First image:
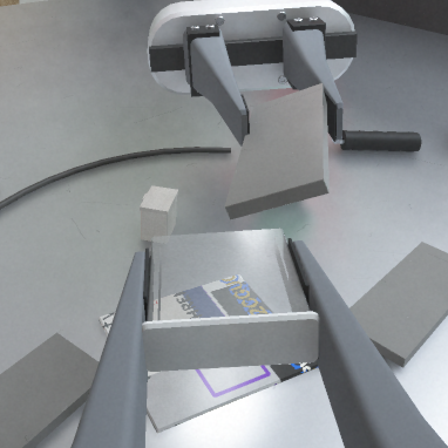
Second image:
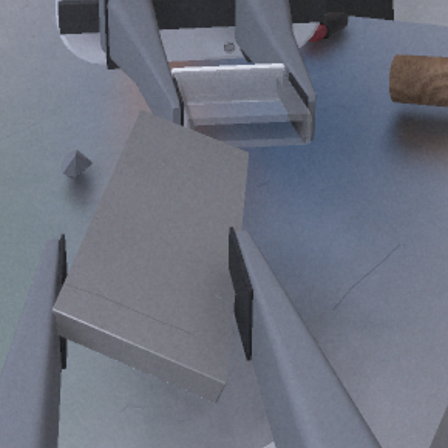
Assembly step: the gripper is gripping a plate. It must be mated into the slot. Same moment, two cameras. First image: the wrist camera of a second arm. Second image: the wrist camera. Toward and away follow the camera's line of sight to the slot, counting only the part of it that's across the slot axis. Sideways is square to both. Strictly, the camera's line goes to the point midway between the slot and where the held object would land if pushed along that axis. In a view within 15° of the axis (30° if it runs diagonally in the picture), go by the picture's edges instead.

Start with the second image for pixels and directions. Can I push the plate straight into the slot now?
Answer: No. Tilt the plate's rear end 12° right and 5° farther from the camera, pivoting on its tip. Turn it 21° counterclockwise, as seen from its rear end. Shift the plate 15 mm right and 11 mm farther from the camera. Then slide it straight in.

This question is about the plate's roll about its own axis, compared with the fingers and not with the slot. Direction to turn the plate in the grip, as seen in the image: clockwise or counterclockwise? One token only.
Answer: counterclockwise

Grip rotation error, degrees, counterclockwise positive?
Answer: -21°

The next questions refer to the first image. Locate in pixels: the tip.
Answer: (275, 200)

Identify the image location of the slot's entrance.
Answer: (217, 248)

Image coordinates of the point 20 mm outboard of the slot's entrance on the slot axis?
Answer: (212, 210)

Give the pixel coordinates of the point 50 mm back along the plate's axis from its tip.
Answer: (284, 131)

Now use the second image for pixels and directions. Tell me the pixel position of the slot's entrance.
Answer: (248, 131)

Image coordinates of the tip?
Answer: (191, 138)

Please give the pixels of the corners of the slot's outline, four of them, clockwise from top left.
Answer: (194, 125), (303, 120), (302, 137), (194, 142)

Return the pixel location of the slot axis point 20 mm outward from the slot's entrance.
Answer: (264, 165)

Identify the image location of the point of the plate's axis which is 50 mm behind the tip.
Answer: (163, 242)

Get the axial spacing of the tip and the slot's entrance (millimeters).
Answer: 14 mm

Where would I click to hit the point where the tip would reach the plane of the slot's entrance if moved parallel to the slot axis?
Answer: (185, 116)

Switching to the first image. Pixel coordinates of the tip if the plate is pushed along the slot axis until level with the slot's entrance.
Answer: (284, 225)
